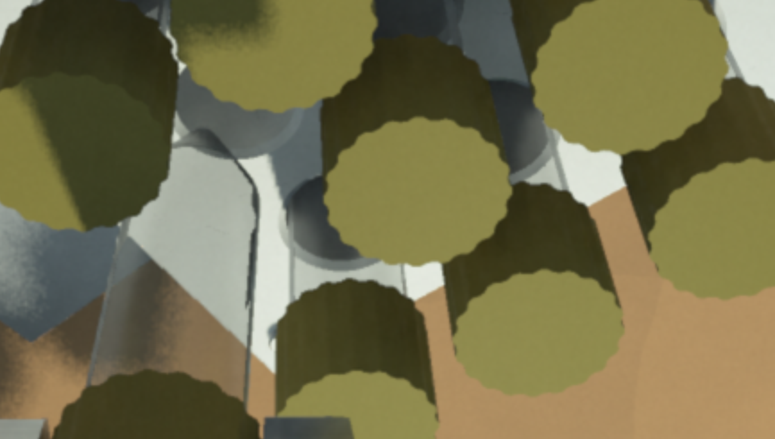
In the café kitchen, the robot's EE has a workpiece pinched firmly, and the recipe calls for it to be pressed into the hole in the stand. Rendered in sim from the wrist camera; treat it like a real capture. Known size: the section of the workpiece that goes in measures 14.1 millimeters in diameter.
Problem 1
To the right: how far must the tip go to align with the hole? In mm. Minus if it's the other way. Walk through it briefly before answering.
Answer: Tip at [202, 141], hole at [234, 103]
Gap along the axis ≈ 9.2 mm
Pushed straight in, it lands at [205, 96]
Its miss has a component of 29.8 px to the left
Scale that way ≈ 8.48 px/mm
Offset = 29.8 / 8.48 = 3.5 mm
=> 3.5
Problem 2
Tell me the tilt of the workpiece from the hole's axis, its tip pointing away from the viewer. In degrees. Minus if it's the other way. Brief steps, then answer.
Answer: If it were straight, the workpiece would be seen about 35° from end-on
It's seen about 32° from end-on
Its back end leans 35 - 32 = 3° toward the viewer, so its tip points away from the viewer
=> 3
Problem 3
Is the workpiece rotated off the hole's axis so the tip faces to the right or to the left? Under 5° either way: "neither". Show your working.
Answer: Tip at [202, 141]
30 mm back along its center line: [179, 306]
If it were straight, that would be at [189, 322]
The difference has a component of 10.3 px to the left
At about 10.61 px/mm, that's 10.3 / 10.61 = 1.0 mm
Its back end leans asin(1.0 / 30) = 2° that way, so its tip points to the right
=> neither
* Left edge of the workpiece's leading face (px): [186, 139]
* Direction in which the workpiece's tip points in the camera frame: [-0.03, -0.54, 0.84]
